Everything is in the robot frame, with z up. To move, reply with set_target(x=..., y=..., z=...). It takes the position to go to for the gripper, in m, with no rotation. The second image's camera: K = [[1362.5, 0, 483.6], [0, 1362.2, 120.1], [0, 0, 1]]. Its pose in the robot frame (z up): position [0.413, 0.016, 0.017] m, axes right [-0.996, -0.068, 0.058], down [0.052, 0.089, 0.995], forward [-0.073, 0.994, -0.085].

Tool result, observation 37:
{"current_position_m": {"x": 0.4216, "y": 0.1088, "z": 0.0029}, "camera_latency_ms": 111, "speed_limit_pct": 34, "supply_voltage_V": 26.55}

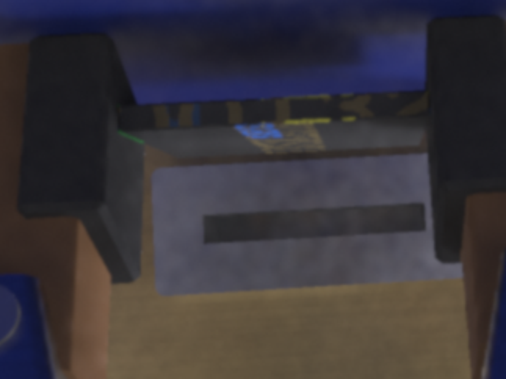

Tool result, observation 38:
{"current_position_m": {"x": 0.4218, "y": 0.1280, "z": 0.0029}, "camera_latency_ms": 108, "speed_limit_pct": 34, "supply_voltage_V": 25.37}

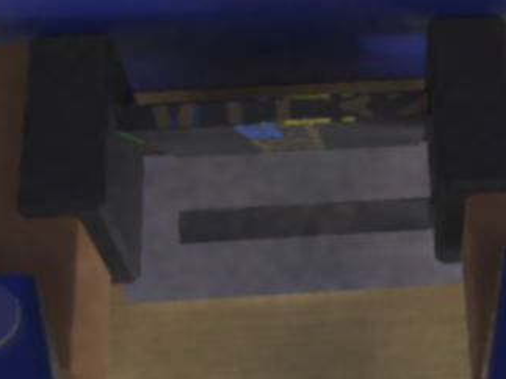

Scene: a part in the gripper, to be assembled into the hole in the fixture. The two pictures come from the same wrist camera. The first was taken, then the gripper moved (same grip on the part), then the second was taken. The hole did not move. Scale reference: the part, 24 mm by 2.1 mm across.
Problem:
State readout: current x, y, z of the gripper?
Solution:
{"x": 0.4218, "y": 0.1280, "z": 0.0029}
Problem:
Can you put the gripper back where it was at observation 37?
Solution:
set_target(x=0.4216, y=0.1088, z=0.0029)
